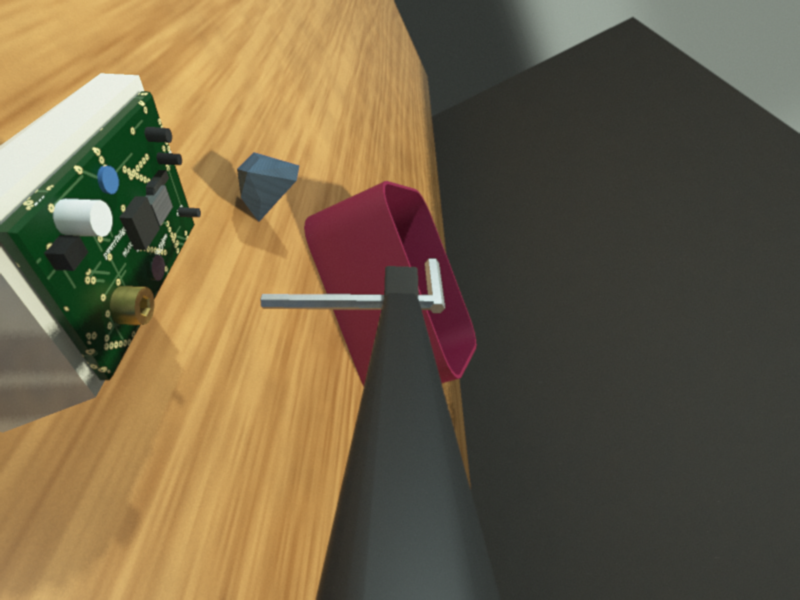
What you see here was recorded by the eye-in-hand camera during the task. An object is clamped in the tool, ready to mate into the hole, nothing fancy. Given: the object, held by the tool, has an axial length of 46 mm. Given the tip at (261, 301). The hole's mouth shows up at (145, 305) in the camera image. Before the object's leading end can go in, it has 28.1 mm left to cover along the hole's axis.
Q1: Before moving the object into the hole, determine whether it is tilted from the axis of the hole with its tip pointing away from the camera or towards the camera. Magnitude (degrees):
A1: Towards, 1°
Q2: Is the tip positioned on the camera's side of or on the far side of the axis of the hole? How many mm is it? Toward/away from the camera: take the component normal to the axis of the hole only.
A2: Far side, 1.6 mm
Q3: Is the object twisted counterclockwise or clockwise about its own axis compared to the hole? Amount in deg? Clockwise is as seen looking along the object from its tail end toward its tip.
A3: Unclear from this view: probably between 5° clockwise and 24° counterclockwise. A closer look or another angle would help.
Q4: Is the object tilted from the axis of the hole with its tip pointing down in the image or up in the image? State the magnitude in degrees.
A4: Down, 2°
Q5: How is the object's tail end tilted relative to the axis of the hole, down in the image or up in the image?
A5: Up
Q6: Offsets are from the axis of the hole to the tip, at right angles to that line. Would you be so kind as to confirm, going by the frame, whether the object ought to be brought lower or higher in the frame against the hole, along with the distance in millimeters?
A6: Lower, 2.1 mm
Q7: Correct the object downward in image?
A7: Yes
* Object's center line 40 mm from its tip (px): (419, 302)
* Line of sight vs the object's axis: 76°
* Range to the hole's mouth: 12.9 cm
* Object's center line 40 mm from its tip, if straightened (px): (419, 307)
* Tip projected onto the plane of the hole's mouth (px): (148, 297)
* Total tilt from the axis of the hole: 2°
